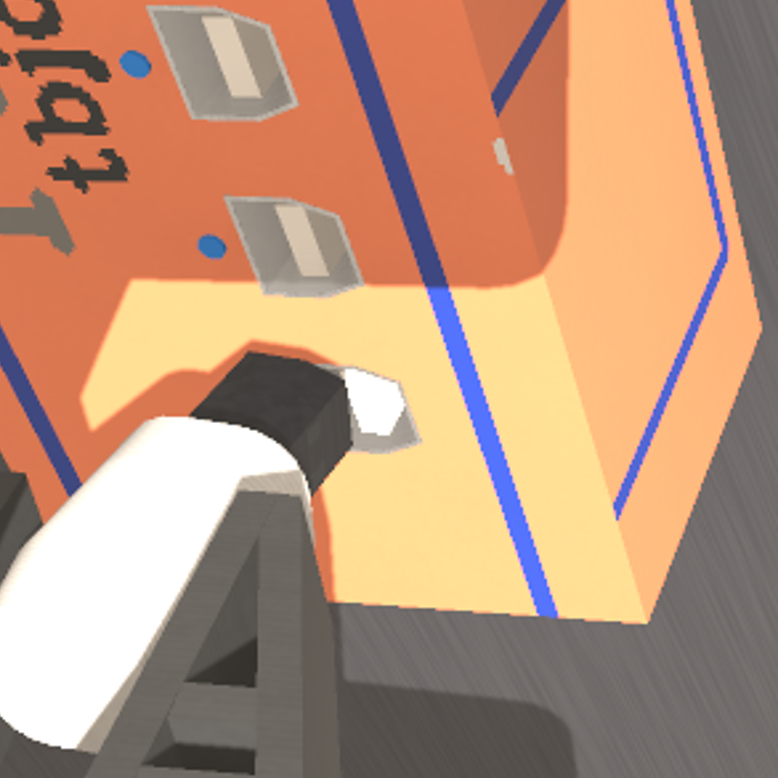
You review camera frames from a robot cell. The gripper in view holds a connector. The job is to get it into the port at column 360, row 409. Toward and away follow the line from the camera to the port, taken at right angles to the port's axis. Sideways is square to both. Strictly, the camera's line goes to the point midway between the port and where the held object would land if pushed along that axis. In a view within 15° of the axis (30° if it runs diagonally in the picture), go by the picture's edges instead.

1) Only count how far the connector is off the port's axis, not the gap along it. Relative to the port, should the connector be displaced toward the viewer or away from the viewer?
Away from the viewer
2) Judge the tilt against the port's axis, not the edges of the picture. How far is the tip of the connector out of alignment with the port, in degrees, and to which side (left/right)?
6 degrees, right
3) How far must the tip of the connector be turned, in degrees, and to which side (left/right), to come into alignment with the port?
6 degrees, left
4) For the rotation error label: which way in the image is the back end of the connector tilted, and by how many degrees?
Left, 6°
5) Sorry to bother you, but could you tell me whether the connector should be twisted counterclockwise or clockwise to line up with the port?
Counterclockwise
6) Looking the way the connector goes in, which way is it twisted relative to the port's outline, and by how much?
Clockwise, 8°
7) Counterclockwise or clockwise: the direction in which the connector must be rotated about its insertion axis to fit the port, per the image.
counterclockwise
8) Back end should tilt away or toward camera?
away
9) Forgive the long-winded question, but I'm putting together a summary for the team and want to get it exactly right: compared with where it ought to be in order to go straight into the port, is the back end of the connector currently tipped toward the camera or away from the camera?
Toward
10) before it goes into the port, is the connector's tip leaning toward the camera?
no
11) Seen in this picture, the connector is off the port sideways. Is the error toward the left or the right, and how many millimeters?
Toward the left, 3.8 mm
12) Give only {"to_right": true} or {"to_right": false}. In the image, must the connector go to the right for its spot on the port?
{"to_right": true}
